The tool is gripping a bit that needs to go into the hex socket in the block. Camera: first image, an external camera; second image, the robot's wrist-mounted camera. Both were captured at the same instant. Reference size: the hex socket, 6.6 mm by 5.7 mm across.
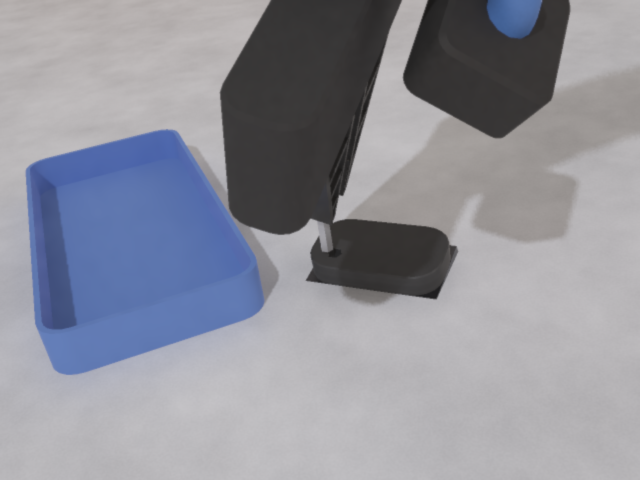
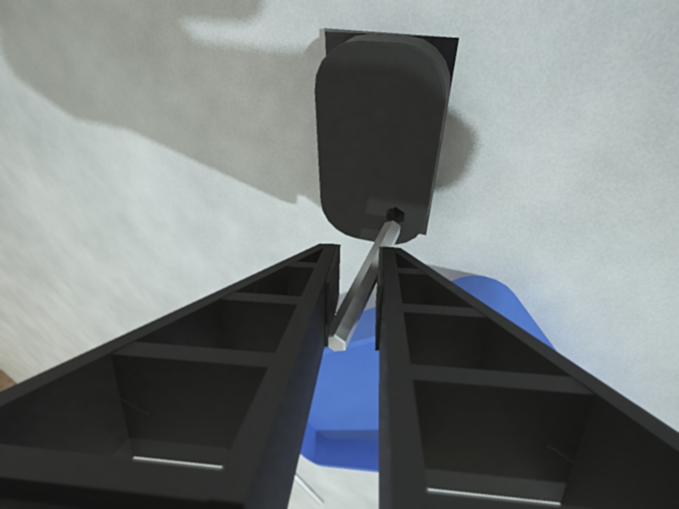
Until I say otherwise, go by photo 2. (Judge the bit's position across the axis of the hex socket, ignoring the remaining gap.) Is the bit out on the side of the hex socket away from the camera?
Yes
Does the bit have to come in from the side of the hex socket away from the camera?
Yes
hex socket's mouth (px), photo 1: (334, 252)
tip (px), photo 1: (327, 248)
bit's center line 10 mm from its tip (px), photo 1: (324, 230)
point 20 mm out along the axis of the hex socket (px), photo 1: (327, 216)
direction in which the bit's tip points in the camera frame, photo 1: [0.13, 0.79, 0.60]
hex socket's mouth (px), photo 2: (394, 216)
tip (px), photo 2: (392, 227)
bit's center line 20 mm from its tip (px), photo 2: (373, 265)
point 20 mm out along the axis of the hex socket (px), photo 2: (378, 254)
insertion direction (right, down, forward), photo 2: [0.33, -0.60, 0.73]
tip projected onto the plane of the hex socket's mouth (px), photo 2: (393, 224)
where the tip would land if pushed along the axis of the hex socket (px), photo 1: (327, 251)
